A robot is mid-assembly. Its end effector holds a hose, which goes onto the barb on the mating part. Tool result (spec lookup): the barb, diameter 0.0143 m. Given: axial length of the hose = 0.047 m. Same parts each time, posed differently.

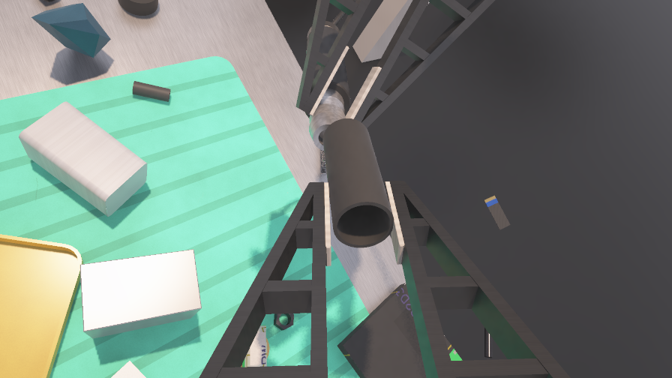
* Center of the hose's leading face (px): [346, 138]
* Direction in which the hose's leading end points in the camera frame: [-0.08, -0.60, 0.79]

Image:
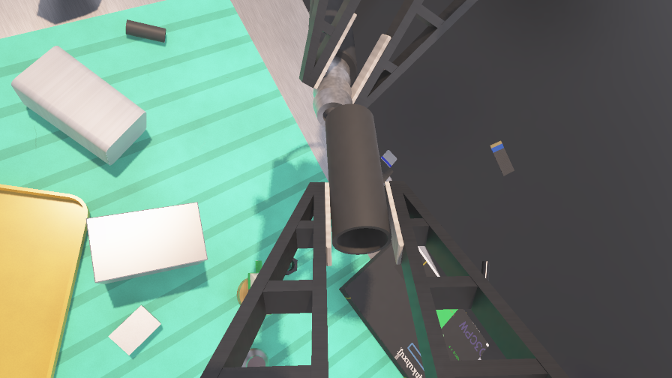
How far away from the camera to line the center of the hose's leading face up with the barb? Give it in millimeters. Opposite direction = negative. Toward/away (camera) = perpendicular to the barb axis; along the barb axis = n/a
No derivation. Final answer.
-1.5
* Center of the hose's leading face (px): [349, 121]
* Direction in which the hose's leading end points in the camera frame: [-0.06, -0.81, 0.58]
